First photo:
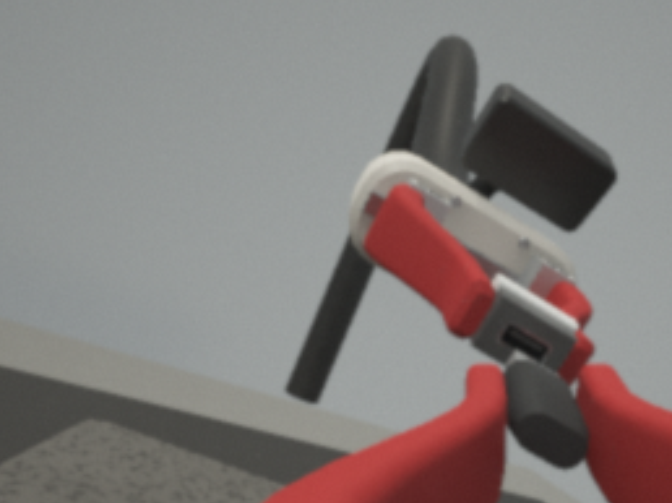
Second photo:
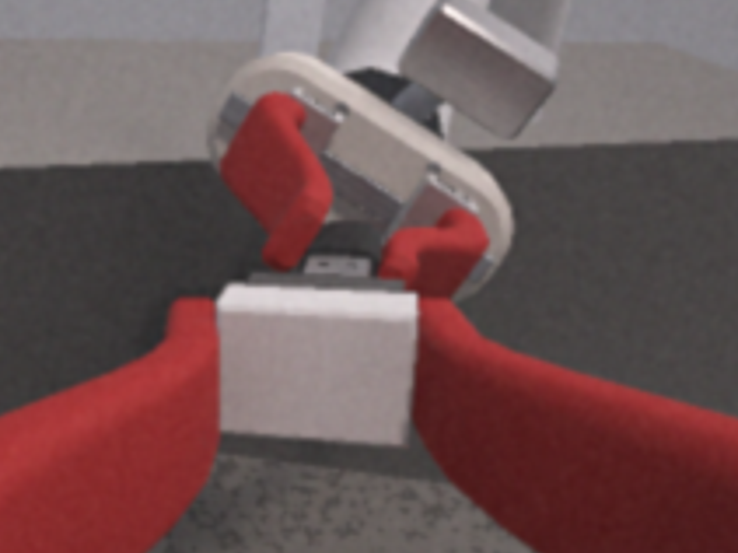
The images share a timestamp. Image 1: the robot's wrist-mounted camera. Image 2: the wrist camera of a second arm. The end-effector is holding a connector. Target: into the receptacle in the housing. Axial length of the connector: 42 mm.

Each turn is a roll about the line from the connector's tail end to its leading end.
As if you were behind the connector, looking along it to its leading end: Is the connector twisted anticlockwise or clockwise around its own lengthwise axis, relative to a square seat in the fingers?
Clockwise

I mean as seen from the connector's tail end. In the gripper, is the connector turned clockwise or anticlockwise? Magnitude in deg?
Clockwise, 31 deg

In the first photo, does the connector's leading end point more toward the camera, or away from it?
Away
